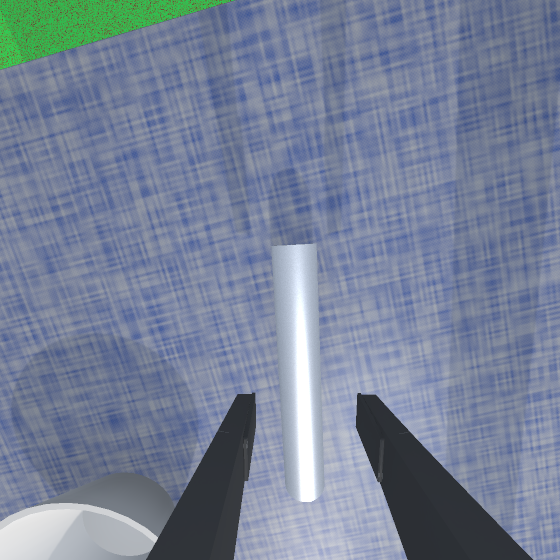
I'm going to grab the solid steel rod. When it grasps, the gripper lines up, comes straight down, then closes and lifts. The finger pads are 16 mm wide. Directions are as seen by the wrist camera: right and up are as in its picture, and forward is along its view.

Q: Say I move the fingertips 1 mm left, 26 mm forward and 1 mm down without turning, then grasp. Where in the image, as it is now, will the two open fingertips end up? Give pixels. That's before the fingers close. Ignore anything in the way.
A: (258, 384) and (338, 384)

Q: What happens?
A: It slips out of the fingers as they lift.

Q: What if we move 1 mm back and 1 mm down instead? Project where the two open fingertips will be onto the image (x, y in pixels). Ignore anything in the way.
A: (255, 413) and (356, 414)
